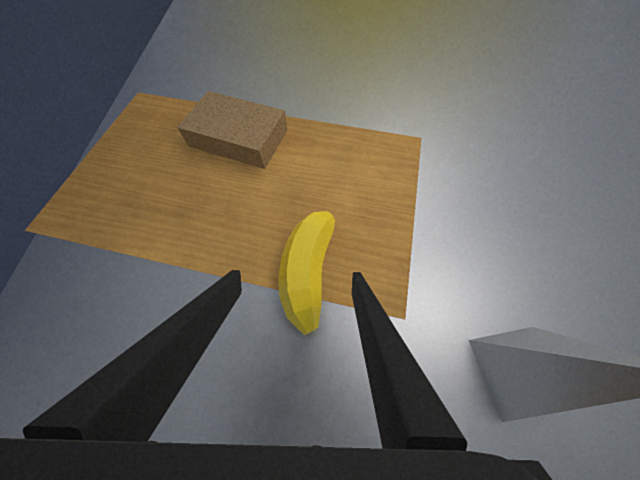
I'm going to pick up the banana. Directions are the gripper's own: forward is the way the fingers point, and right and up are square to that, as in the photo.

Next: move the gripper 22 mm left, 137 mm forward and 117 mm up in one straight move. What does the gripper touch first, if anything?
The sponge
